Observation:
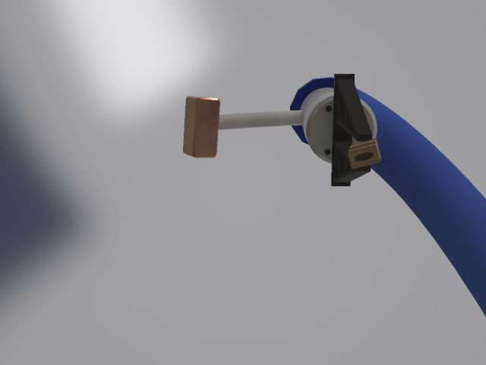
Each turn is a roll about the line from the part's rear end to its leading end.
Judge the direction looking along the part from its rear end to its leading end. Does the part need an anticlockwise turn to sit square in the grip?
Yes

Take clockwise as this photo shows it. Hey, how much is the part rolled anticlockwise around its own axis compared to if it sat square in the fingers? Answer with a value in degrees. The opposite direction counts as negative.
+17
